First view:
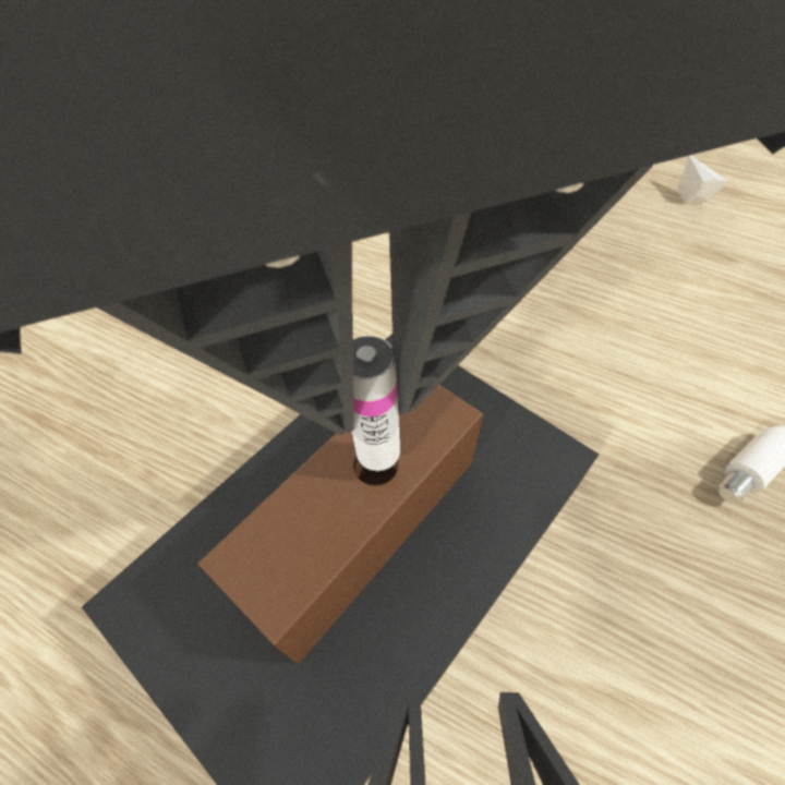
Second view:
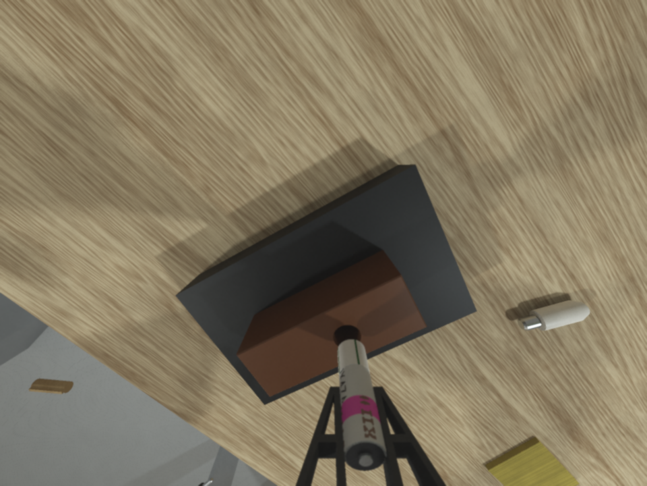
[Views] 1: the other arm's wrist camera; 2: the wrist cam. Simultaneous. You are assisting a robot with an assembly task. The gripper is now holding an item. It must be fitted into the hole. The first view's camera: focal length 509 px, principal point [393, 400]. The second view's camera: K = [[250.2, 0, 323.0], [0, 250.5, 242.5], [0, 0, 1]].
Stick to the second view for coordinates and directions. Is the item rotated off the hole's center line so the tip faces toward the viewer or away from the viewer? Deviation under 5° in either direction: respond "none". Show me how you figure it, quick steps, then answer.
Tip at [351, 350]
50 mm back along its center line: [365, 457]
If it were straight, that would be at [367, 457]
The difference has a component of 0.3 px toward the viewer
At about 2.12 px/mm, that's 0.3 / 2.12 = 0.1 mm
Its rear end leans asin(0.1 / 50) = 0° that way
=> none
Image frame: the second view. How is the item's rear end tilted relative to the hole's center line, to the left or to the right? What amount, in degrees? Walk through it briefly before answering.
Tip at [351, 350]
50 mm back along its center line: [365, 457]
If it were straight, that would be at [367, 457]
The difference has a component of 2.6 px to the left
At about 3.03 px/mm, that's 2.6 / 3.03 = 0.9 mm
Its rear end leans asin(0.9 / 50) = 1° that way, so its tip points to the right
=> 1° left
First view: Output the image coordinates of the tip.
[378, 451]
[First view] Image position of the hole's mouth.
[375, 465]
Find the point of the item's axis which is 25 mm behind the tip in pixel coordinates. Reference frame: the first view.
[373, 410]
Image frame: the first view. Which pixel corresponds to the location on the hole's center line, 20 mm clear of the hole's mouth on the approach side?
[373, 436]
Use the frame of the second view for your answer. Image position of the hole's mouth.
[347, 337]
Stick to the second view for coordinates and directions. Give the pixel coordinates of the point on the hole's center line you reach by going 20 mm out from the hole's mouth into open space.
[351, 364]
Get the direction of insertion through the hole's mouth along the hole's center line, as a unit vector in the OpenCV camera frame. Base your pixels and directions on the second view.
[-0.01, -0.30, 0.96]
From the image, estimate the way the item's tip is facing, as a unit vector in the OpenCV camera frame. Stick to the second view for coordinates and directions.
[0.01, -0.30, 0.96]
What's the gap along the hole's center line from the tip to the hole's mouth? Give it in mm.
10.1 mm
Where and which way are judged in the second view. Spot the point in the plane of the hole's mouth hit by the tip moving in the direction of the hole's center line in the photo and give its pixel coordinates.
[349, 337]
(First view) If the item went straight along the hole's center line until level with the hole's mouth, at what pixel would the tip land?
[379, 465]
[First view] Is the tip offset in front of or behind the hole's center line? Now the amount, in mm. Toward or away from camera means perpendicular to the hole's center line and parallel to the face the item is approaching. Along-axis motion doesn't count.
0.2 mm in front
